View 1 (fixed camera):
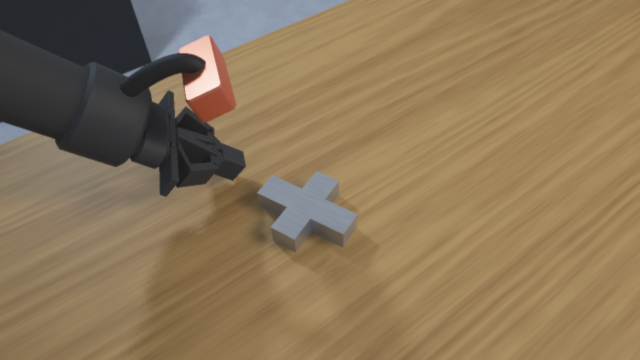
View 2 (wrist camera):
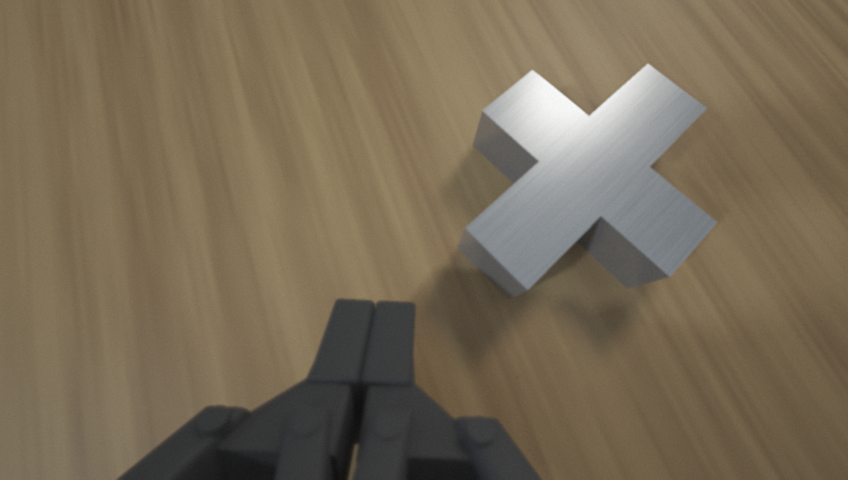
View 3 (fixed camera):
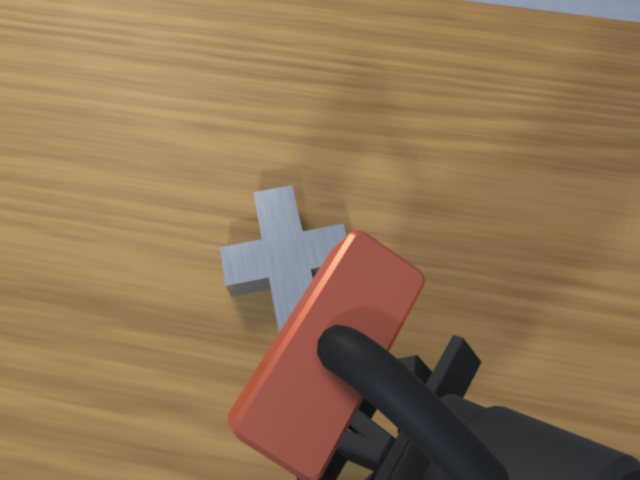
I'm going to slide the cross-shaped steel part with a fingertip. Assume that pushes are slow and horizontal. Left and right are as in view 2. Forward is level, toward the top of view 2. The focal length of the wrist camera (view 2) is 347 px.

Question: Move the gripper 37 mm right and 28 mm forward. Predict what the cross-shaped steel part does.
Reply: It slides along with almost no turn.
